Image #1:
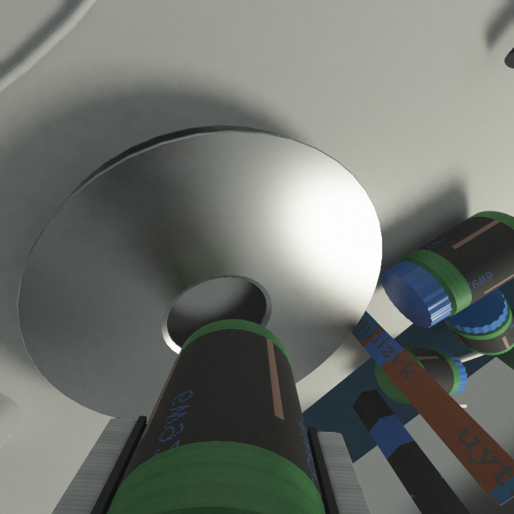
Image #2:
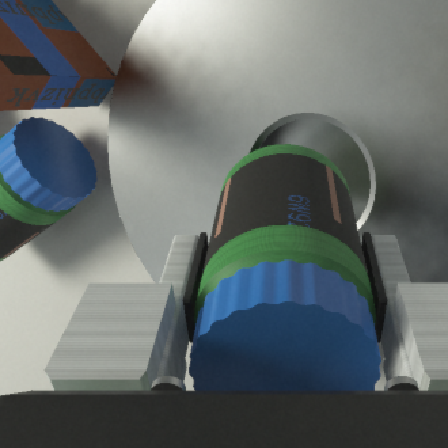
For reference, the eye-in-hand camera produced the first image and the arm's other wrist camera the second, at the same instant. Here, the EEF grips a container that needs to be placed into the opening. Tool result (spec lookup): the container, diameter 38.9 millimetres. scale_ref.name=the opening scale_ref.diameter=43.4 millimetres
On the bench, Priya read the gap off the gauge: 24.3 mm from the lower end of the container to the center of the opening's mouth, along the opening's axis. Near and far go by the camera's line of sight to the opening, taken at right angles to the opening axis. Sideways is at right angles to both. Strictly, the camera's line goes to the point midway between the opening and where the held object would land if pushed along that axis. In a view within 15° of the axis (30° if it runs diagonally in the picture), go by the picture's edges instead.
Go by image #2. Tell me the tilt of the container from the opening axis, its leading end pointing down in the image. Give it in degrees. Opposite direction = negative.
-24
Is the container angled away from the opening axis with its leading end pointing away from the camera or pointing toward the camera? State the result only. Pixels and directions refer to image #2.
away
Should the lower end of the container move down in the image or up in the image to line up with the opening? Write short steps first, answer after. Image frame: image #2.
Leading end at [285, 202], opening at [307, 184]
Gap along the axis ≈ 24.3 mm
Pushed straight in, it lands at [308, 188]
Its miss has a component of 4.1 px down in the image
Scale that way ≈ 2.91 px/mm
Offset = 4.1 / 2.91 = 1.4 mm
Answer: up
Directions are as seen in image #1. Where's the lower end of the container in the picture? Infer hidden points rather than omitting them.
[234, 367]
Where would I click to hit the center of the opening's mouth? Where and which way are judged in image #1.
[220, 320]
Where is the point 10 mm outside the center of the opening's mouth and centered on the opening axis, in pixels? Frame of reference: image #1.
[225, 338]
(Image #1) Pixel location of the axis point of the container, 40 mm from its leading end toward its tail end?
[221, 498]
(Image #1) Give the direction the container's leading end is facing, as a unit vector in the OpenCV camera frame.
[-0.02, -0.24, 0.97]
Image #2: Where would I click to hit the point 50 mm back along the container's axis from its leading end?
[285, 313]
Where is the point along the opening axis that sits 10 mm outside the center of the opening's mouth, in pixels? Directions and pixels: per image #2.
[298, 189]
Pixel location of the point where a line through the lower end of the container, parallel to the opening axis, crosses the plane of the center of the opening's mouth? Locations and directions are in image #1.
[219, 318]
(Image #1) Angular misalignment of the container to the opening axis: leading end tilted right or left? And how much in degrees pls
right, 14°
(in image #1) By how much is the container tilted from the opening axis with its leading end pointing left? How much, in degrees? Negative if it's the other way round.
-14
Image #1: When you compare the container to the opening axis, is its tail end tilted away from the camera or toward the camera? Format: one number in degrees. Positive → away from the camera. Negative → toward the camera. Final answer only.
-21
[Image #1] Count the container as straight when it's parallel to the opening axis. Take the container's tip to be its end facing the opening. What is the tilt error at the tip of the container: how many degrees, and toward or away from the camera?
21° away from the camera
